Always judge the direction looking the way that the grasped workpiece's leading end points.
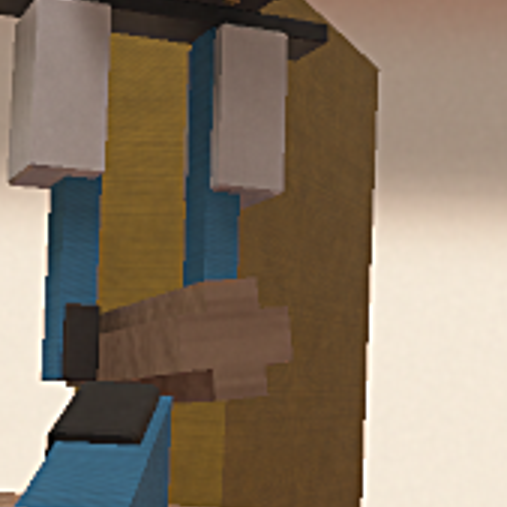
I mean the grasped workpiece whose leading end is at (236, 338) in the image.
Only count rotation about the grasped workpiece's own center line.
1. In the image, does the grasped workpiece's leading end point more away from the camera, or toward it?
Toward
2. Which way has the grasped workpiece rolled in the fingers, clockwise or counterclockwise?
Clockwise
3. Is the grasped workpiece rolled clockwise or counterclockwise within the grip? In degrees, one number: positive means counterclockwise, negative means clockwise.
-8
